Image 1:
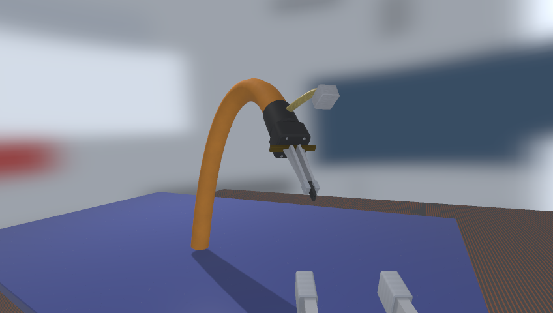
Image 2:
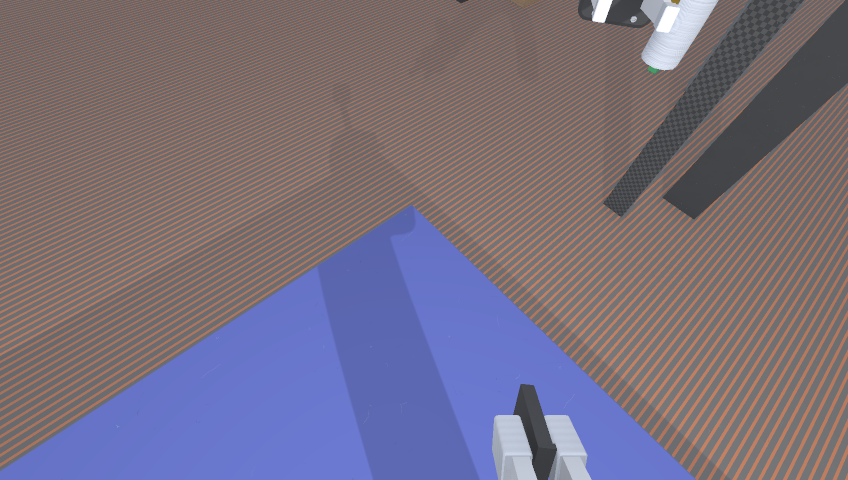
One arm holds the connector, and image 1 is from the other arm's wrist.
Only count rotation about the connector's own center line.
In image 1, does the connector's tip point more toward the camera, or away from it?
toward
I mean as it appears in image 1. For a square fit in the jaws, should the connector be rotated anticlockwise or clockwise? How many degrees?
5.9° clockwise
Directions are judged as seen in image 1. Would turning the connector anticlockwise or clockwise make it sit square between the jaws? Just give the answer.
clockwise
